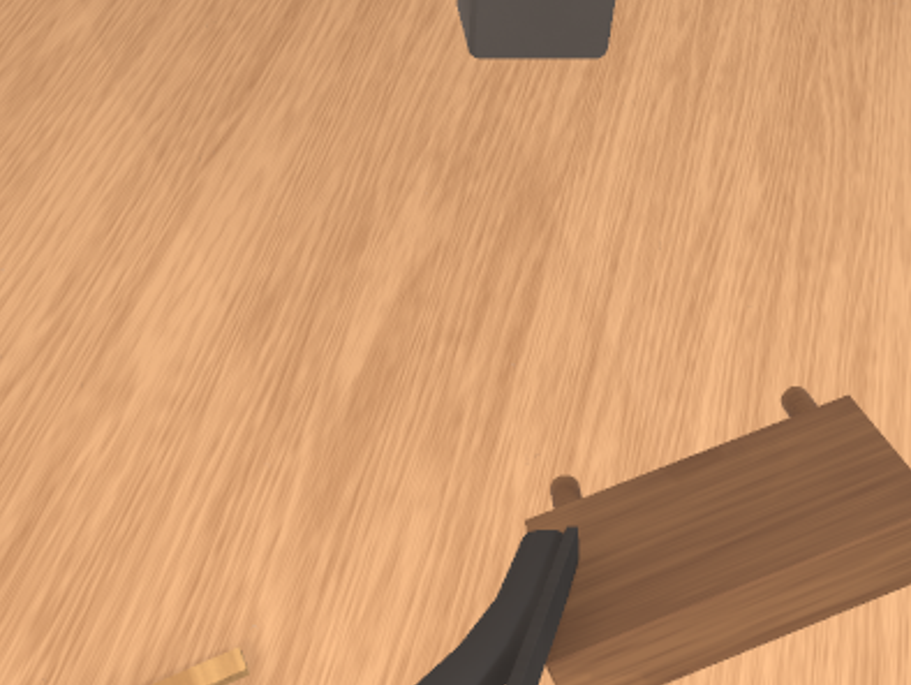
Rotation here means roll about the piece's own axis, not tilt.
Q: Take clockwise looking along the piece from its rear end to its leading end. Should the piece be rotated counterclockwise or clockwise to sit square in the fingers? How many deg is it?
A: 18° clockwise
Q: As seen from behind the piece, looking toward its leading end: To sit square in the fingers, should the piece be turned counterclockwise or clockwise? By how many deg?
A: 18° clockwise
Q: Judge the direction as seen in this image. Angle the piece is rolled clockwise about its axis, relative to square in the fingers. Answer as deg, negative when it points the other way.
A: -18
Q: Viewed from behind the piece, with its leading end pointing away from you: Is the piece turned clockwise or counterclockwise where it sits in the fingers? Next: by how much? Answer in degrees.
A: 18° counterclockwise
